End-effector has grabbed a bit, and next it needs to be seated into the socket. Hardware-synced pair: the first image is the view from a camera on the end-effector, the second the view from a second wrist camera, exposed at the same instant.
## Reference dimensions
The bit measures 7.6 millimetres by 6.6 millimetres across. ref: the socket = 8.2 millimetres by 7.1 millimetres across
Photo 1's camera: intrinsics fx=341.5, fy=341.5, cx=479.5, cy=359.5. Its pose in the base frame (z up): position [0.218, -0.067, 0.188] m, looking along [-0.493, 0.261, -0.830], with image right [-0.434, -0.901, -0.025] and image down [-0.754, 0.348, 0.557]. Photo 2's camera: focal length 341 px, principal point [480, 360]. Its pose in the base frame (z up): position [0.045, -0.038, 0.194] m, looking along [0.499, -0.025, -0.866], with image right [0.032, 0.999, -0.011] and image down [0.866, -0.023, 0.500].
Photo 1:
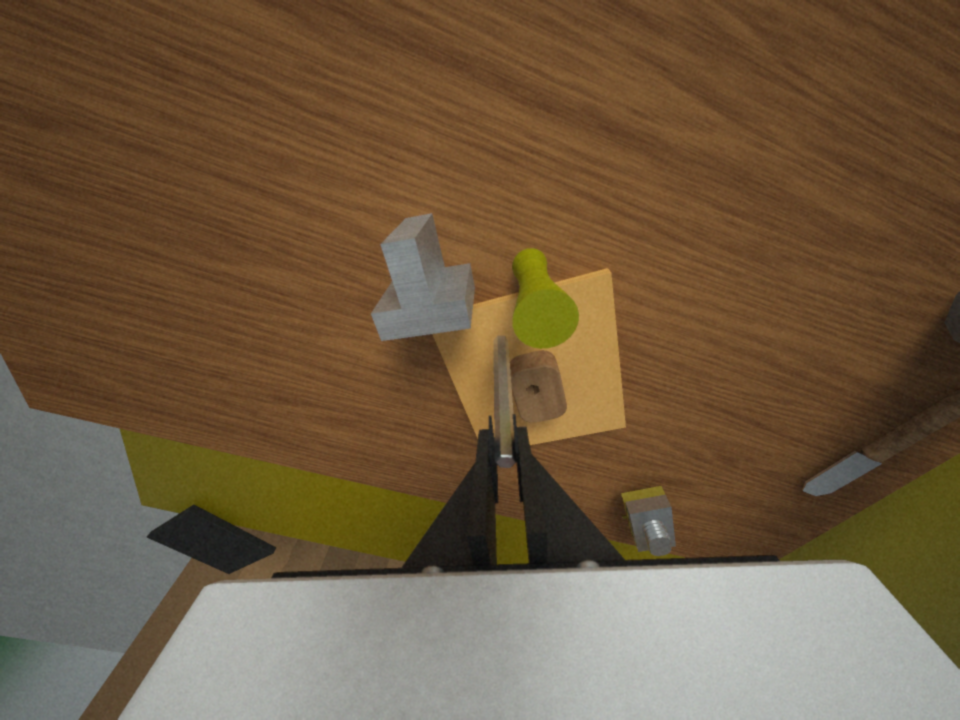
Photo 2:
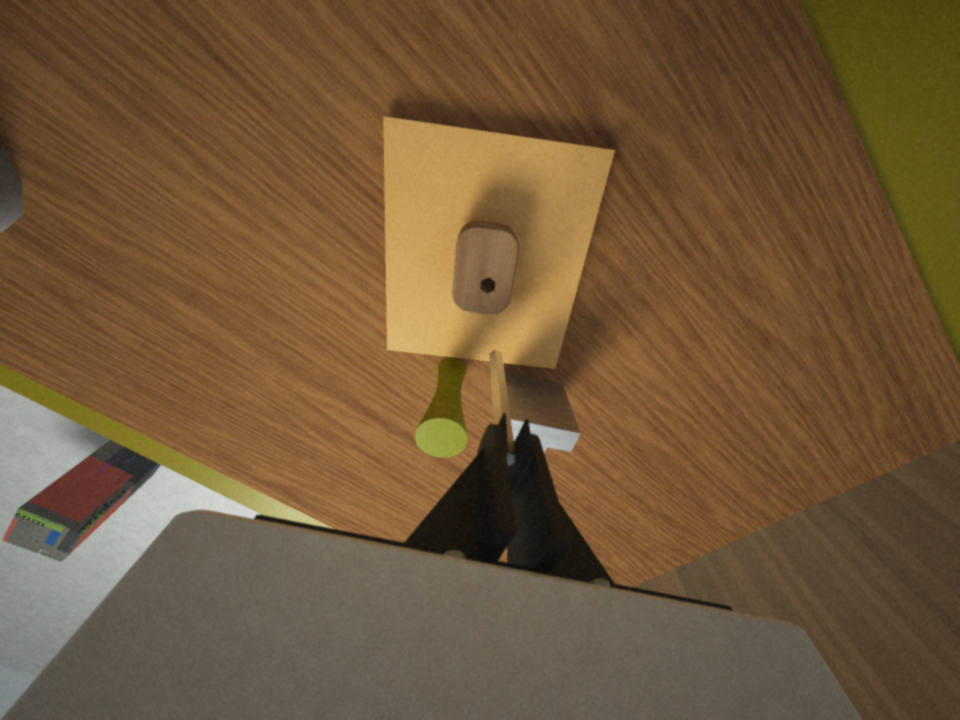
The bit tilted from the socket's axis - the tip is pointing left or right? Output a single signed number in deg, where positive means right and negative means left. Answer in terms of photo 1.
0
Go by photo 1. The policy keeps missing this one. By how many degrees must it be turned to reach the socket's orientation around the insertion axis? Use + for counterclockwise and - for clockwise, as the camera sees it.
-12°
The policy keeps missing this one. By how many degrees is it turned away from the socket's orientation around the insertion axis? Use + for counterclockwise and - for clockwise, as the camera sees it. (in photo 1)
12°
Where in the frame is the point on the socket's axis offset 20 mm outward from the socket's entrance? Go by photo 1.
[536, 414]
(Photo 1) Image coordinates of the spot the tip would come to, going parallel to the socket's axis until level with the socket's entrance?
[500, 339]
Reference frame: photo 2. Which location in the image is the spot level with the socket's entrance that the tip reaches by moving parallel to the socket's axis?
[495, 355]
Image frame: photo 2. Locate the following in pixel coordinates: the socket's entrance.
[488, 285]
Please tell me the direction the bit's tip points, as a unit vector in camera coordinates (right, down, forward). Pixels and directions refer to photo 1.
[0.03, -0.59, 0.81]
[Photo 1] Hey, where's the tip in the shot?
[500, 340]
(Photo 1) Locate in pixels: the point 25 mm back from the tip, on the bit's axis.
[501, 369]
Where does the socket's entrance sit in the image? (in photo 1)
[532, 390]
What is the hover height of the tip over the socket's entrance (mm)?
0.5
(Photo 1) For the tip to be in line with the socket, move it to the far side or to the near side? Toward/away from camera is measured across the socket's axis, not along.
far side
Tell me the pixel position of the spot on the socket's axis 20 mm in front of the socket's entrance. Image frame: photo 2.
[488, 300]
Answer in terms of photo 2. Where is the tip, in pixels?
[495, 355]
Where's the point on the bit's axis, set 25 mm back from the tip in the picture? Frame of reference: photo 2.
[498, 380]
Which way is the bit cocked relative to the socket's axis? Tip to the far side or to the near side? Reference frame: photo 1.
near side
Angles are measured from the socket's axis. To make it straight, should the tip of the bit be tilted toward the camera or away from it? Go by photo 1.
The tip should be tilted 2° away from the camera.
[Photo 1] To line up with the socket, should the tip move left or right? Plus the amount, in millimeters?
14.3 mm right
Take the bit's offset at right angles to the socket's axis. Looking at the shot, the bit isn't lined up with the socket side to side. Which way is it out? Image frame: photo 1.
Left
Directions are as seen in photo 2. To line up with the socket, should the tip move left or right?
left
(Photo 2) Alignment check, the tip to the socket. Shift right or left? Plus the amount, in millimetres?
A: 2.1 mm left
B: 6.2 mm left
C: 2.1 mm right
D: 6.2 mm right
A
